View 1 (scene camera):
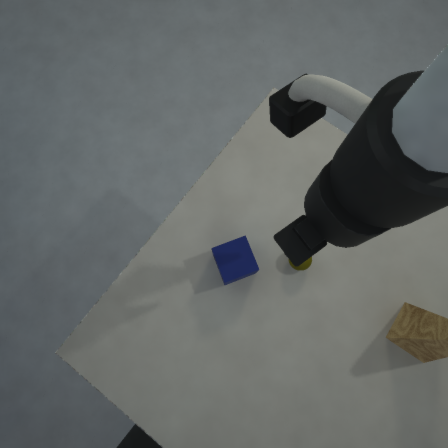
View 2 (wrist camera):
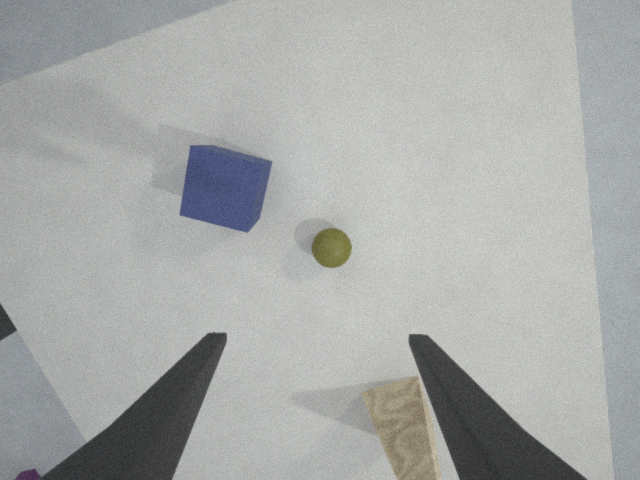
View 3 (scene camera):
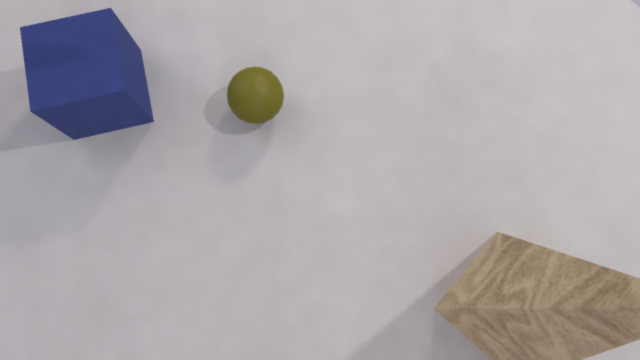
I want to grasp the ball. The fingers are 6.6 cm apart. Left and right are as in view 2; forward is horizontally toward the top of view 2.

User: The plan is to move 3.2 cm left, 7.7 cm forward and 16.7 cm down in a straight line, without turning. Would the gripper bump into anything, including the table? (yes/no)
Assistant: yes
